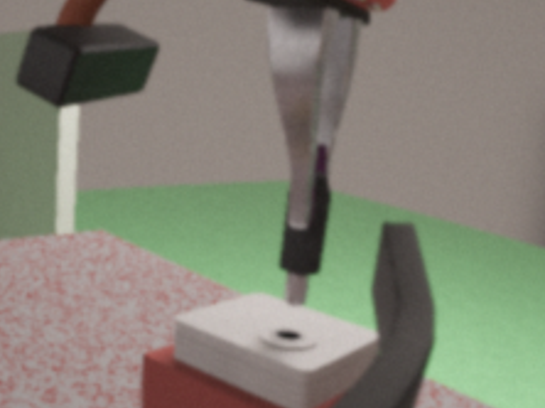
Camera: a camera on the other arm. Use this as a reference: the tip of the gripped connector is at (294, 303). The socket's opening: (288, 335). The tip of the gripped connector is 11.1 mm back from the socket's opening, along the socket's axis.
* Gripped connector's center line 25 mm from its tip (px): (303, 239)
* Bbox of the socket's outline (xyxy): [275, 330, 301, 340]
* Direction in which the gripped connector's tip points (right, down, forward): [-0.10, 0.93, 0.36]
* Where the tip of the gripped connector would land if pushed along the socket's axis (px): (291, 331)
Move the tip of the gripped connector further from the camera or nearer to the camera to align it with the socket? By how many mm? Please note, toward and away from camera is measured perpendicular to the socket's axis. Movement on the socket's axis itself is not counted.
Can't tell exactly from this view: probably between 7.0 mm nearer and 4.0 mm further. I'd look again from closer, or from another side.
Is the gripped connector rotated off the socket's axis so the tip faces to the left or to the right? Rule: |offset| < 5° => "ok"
ok
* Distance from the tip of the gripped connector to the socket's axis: 4.1 mm
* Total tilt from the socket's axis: 4°
